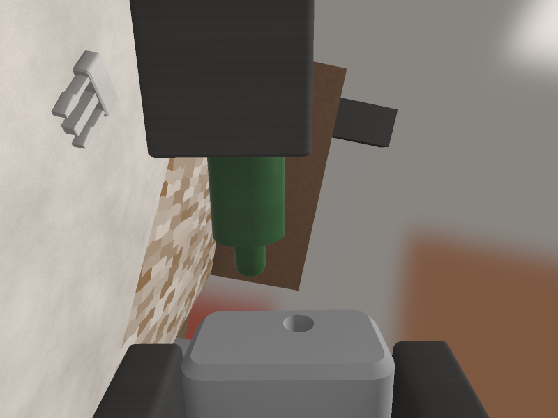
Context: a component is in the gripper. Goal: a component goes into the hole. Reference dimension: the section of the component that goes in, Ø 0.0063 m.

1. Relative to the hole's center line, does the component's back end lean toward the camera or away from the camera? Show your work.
If it were straight, the component would be seen about 66° from end-on
It's seen about 63° from end-on
Its back end leans 66 - 63 = 3° toward the camera, so its tip points away from the camera
=> toward
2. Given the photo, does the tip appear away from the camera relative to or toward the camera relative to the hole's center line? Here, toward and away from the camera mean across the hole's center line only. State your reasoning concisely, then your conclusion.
Tip at (250,270), hole at (298,323)
Gap along the axis ≈ 11.6 mm
Pushed straight in, it lands at (252,320)
Its miss has a component of 4.2 px away from the camera
Scale that way ≈ 2.65 px/mm
Offset = 4.2 / 2.65 = 1.6 mm
=> away
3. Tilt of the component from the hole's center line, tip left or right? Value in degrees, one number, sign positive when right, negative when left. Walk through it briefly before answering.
Tip at (250,270)
20 mm back along its center line: (246,175)
If it were straight, that would be at (246,174)
The difference has a component of 0.9 px right
At about 5.23 px/mm, that's 0.9 / 5.23 = 0.2 mm
Its back end leans asin(0.2 / 20) = 1° that way, so its tip points left
=> -1
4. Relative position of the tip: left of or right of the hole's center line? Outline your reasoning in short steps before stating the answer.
Tip at (250,270), hole at (298,323)
Gap along the axis ≈ 11.6 mm
Pushed straight in, it lands at (252,320)
Its miss has a component of 45.7 px left
Scale that way ≈ 4.68 px/mm
Offset = 45.7 / 4.68 = 9.8 mm
=> left
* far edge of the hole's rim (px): (297,314)
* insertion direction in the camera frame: [0.02, 0.97, 0.24]
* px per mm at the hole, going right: 4.7
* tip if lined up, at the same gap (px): (298,272)
